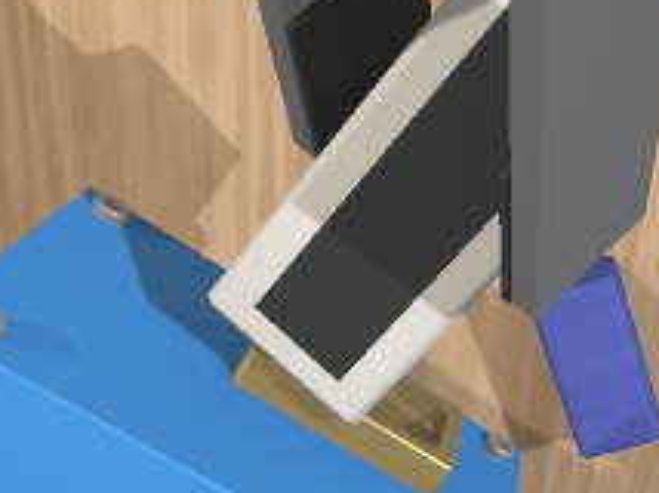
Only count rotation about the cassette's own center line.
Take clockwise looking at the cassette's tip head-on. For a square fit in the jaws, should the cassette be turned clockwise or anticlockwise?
Anticlockwise
